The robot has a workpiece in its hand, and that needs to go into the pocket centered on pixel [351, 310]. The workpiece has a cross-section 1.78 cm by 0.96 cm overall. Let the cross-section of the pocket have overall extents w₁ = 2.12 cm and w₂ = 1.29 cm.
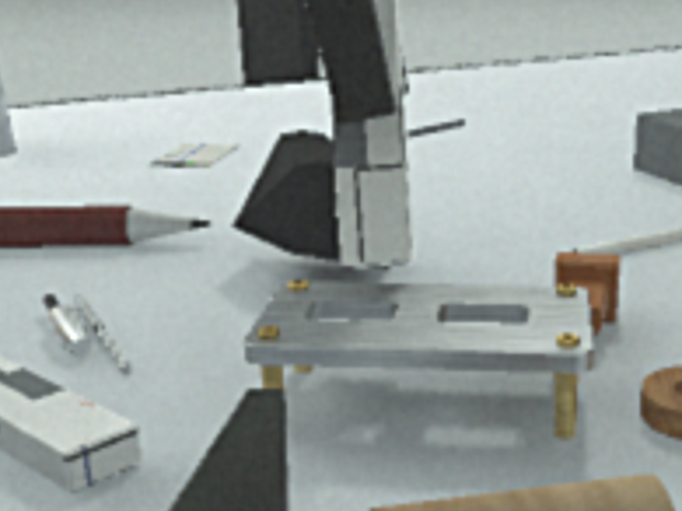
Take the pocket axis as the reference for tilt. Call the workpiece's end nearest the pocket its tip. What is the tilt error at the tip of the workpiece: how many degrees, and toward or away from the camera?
20° toward the camera

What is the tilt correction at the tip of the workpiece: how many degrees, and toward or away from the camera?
20° away from the camera

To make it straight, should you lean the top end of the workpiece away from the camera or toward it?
toward

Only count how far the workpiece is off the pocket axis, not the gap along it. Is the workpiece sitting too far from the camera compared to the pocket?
Yes

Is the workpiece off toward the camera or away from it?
away

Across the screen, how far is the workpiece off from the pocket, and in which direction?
7 mm to the right
